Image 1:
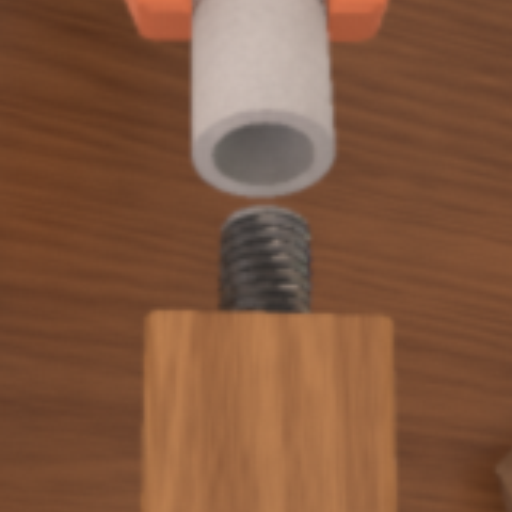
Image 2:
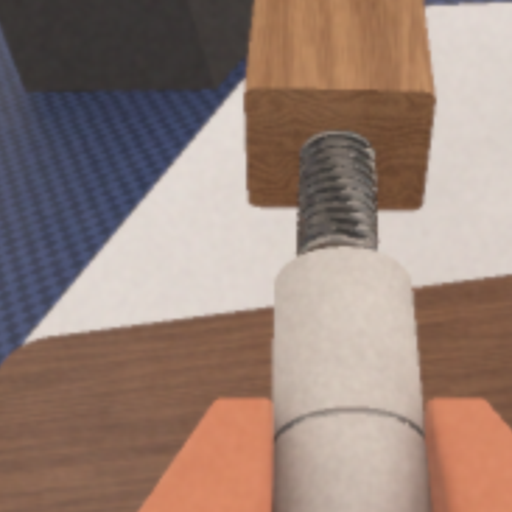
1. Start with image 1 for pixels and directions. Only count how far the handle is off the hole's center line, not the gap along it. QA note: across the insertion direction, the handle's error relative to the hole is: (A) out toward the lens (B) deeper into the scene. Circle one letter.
B
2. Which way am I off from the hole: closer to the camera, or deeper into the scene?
Deeper into the scene.
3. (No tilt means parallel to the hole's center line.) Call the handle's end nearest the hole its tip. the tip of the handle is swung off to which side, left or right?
right
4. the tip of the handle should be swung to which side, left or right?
left
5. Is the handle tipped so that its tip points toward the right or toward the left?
Its tip points toward the right.
